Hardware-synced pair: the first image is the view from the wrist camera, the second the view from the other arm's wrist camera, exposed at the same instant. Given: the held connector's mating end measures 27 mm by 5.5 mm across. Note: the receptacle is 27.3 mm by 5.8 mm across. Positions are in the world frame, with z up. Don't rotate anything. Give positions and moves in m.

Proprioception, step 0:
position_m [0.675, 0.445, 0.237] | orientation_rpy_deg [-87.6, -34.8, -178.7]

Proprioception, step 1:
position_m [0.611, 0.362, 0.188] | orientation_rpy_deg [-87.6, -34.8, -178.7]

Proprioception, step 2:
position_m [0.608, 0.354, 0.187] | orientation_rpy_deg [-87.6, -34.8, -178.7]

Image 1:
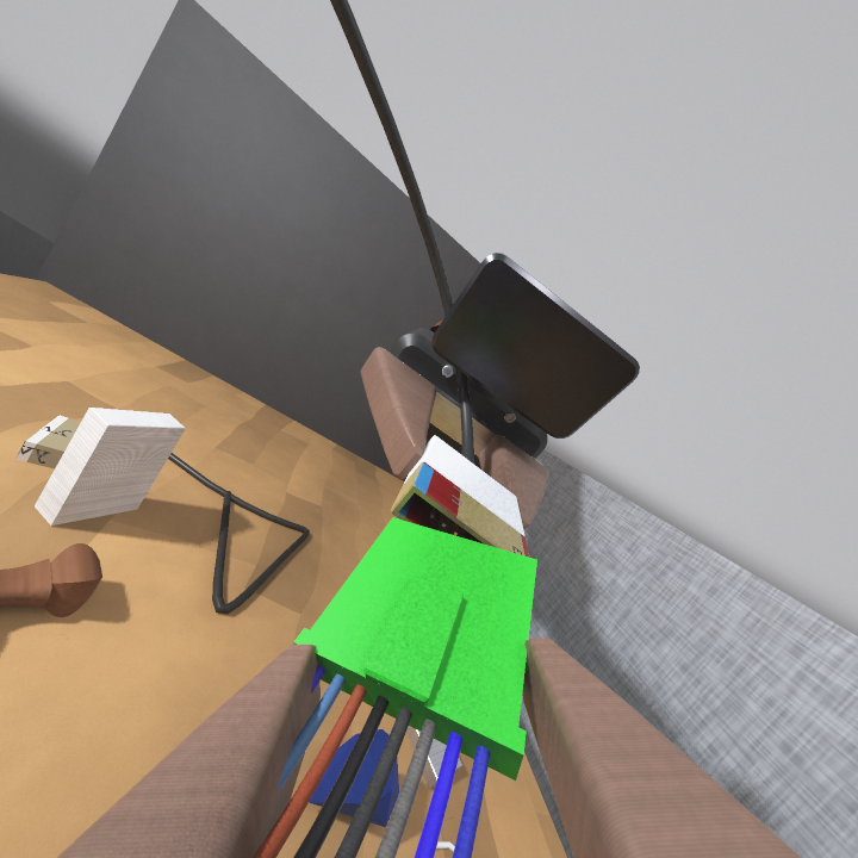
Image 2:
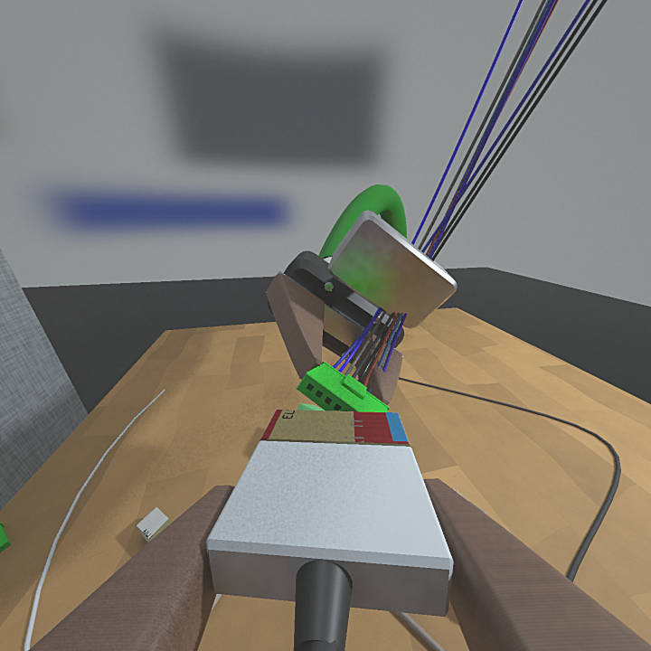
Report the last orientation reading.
[-87.6, -34.8, -178.7]
